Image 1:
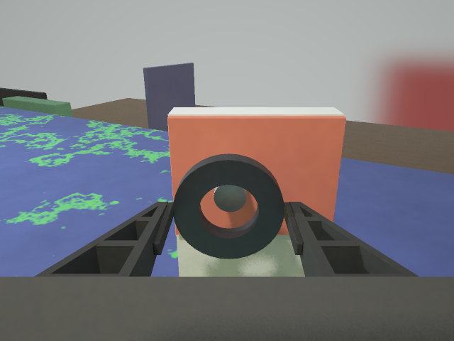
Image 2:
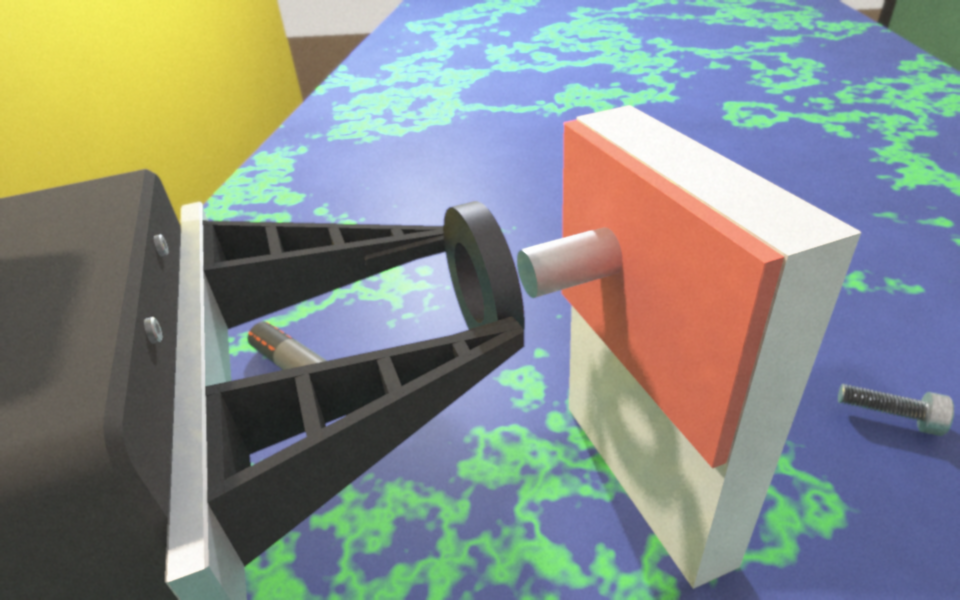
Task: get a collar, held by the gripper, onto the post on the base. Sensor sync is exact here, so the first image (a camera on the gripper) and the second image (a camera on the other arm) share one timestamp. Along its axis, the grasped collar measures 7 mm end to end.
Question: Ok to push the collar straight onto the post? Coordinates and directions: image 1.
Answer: Yes. It's lined up and straight, so slide it straight on.
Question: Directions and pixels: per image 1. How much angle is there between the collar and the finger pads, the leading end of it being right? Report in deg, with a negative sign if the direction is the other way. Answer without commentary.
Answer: 0.0
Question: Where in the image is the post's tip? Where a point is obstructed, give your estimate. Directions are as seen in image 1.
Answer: (230, 197)
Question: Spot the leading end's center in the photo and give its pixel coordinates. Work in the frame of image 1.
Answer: (228, 203)
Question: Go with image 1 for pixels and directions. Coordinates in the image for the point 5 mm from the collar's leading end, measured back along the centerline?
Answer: (228, 209)
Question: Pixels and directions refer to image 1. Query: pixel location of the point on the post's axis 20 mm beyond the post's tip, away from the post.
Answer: (229, 222)
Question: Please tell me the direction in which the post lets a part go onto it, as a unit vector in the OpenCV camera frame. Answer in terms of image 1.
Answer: [0.00, -0.36, 0.93]
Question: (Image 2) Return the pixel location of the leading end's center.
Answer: (493, 276)
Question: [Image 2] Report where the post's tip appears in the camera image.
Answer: (526, 274)
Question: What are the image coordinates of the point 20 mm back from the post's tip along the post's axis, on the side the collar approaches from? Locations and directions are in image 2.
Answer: (457, 294)
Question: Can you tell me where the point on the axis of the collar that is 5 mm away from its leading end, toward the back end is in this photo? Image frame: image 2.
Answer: (475, 281)
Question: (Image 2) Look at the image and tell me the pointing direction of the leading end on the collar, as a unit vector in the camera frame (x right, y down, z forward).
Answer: [0.93, -0.27, 0.25]
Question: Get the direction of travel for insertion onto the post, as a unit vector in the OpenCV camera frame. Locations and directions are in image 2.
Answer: [0.93, -0.27, 0.25]
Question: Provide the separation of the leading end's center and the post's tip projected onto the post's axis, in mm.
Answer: 9
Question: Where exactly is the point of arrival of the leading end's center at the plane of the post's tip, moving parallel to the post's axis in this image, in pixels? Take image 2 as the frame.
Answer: (526, 266)
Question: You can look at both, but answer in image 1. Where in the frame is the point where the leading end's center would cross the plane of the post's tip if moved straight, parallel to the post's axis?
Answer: (229, 192)
